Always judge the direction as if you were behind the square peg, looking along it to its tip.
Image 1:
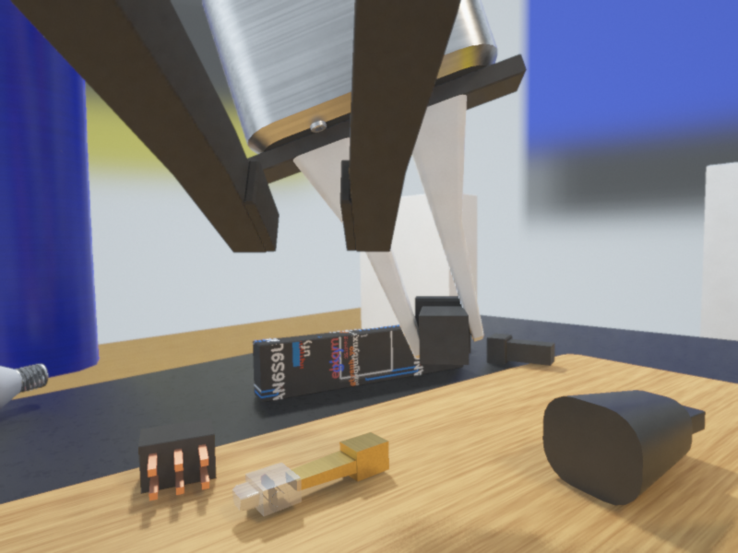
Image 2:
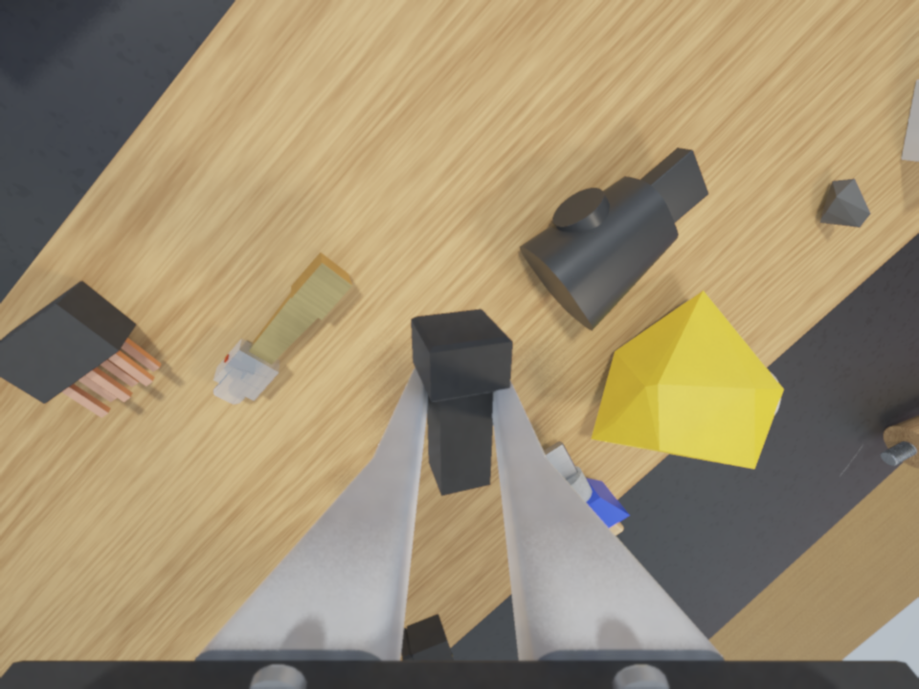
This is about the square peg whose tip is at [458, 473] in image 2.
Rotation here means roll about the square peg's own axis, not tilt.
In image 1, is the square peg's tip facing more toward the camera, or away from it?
Toward
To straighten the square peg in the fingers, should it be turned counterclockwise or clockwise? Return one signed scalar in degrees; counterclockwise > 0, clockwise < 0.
-18
